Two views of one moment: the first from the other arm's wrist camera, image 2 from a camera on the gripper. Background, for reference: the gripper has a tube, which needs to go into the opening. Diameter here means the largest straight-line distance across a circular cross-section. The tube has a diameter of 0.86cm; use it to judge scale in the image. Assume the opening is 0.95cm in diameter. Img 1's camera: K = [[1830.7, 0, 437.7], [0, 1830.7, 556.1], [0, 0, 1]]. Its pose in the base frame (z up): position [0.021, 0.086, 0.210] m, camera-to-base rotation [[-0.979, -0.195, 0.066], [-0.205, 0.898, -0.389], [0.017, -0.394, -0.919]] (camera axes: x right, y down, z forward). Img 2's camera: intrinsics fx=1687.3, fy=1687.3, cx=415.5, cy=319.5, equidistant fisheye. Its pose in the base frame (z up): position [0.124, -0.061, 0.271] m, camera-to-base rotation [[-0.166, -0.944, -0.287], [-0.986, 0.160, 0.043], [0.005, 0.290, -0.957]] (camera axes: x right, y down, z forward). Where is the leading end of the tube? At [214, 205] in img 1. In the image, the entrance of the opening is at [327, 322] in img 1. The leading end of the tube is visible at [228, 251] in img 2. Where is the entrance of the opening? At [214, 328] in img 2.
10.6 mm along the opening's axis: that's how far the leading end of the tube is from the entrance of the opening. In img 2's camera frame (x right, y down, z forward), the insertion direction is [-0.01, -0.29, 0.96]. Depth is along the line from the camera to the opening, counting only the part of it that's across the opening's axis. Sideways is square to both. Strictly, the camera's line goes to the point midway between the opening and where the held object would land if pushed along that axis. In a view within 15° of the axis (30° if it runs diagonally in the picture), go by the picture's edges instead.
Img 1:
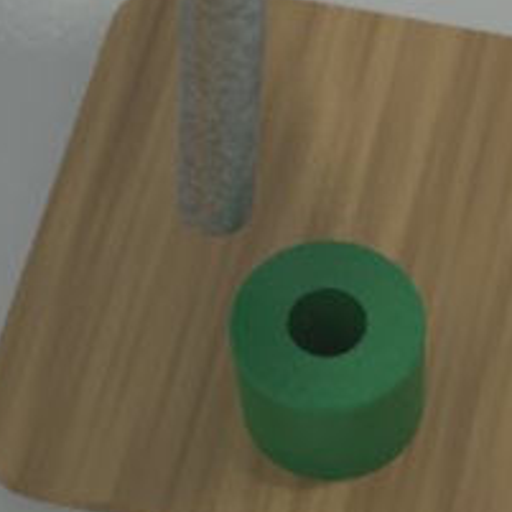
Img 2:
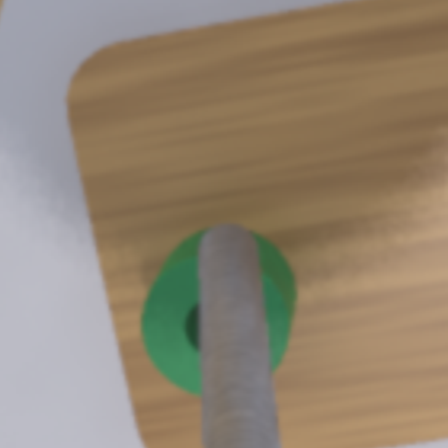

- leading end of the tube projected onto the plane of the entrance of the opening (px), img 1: [223, 256]
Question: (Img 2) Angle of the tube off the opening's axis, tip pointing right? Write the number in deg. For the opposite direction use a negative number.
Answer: -8
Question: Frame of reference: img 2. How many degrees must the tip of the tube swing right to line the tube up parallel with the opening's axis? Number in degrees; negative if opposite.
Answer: 8
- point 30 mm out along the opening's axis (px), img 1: [315, 172]
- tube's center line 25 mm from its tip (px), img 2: [232, 313]
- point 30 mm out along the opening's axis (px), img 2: [190, 392]
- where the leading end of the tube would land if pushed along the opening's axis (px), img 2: [235, 233]
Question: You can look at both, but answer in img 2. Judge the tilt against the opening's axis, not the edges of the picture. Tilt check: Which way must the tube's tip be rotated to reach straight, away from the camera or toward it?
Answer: The tip must be rotated 2° away from the camera.
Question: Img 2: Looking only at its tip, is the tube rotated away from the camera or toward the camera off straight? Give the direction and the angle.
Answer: Toward the camera, 2°
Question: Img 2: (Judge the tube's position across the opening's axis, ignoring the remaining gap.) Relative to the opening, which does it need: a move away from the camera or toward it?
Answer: away
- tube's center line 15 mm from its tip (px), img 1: [219, 116]
